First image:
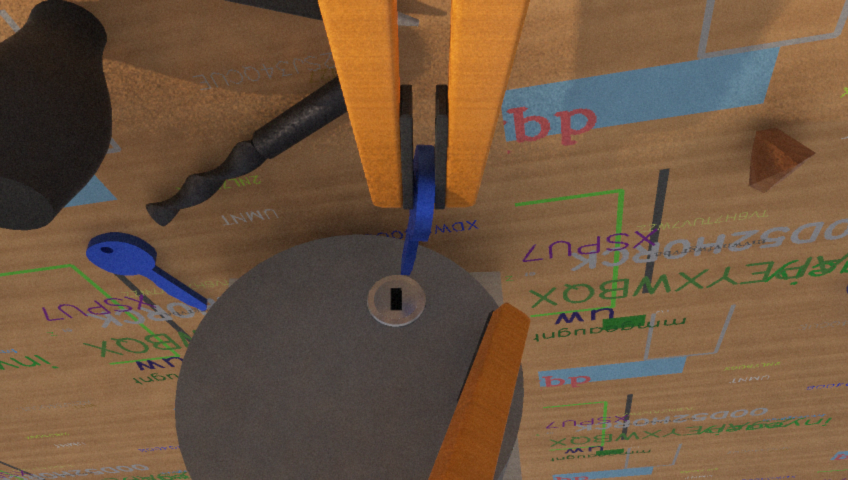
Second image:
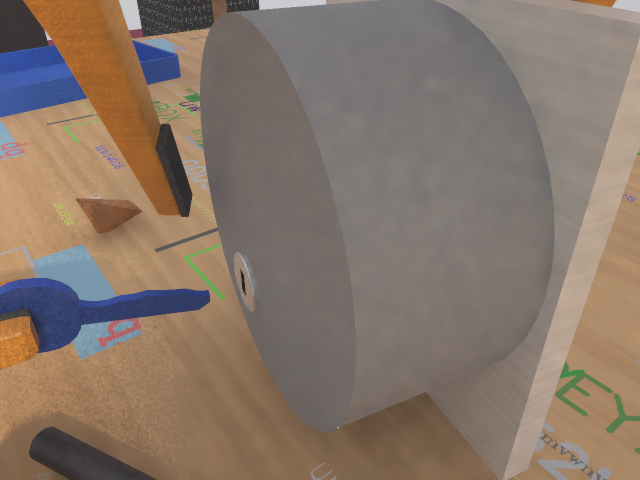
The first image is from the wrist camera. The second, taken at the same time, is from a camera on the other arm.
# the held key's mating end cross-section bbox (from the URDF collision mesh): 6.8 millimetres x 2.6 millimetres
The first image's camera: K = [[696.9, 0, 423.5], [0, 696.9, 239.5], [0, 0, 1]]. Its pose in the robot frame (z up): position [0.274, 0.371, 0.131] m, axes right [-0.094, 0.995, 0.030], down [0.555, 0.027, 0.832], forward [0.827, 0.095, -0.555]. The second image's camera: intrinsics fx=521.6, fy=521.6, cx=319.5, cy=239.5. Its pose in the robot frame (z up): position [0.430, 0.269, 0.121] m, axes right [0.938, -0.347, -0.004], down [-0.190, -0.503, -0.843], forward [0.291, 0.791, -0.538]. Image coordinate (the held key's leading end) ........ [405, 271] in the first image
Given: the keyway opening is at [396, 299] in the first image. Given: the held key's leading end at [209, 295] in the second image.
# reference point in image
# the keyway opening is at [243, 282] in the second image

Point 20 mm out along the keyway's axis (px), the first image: [393, 262]
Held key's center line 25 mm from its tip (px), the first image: [414, 230]
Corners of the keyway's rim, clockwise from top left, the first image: [390, 288], [401, 287], [402, 310], [390, 310]
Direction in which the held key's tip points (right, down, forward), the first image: [-0.11, 0.45, 0.88]
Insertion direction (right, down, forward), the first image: [0.00, 0.55, 0.83]
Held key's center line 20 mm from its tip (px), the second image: [132, 305]
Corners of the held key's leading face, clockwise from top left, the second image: [208, 290], [210, 295], [210, 301], [208, 295]
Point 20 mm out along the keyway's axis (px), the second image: [169, 302]
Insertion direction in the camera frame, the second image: [0.90, -0.24, 0.36]
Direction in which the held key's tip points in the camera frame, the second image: [0.94, -0.08, 0.34]
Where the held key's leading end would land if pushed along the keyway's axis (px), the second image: [241, 286]
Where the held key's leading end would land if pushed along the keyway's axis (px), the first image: [406, 288]

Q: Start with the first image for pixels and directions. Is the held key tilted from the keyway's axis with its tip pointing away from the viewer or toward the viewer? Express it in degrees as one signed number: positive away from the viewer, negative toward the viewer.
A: 7

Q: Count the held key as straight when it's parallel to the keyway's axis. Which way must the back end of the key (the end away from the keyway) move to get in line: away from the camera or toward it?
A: Away from the camera

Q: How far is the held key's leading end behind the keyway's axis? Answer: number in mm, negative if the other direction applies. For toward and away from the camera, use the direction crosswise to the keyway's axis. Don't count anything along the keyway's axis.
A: 3.5

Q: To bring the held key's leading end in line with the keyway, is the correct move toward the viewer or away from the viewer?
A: Toward

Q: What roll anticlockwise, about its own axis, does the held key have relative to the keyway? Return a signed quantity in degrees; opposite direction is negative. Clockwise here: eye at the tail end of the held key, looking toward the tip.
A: -2
